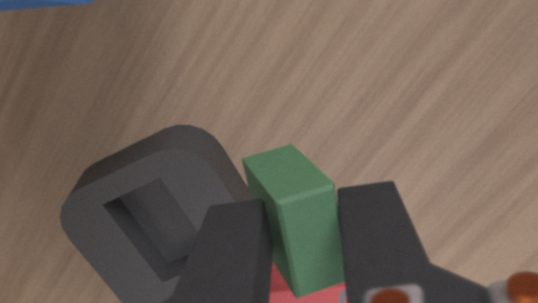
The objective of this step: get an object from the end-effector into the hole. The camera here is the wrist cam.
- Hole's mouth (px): (161, 232)
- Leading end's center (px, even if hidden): (275, 194)
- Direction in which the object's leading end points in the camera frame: [-0.33, -0.37, 0.87]
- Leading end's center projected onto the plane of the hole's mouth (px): (277, 169)

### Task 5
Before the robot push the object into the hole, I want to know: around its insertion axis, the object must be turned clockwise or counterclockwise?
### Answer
Counterclockwise

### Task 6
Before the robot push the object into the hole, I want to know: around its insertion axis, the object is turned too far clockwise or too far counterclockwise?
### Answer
Too far clockwise

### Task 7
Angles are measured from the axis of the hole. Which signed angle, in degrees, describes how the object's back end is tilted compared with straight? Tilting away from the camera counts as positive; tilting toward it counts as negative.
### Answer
-13°

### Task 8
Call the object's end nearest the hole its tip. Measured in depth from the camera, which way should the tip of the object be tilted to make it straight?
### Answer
Toward the camera

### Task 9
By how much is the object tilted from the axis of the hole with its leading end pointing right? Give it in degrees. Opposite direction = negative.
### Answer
-16

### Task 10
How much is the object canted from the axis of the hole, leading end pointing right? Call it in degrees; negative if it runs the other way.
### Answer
-16

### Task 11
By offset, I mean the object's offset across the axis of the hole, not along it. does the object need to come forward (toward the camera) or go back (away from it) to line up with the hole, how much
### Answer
back, 20.8 mm

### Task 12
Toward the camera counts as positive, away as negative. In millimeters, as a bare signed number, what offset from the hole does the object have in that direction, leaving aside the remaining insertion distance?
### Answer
20.8

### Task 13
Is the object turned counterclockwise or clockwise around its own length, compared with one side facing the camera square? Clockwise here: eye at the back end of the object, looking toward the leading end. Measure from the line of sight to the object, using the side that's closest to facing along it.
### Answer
Clockwise
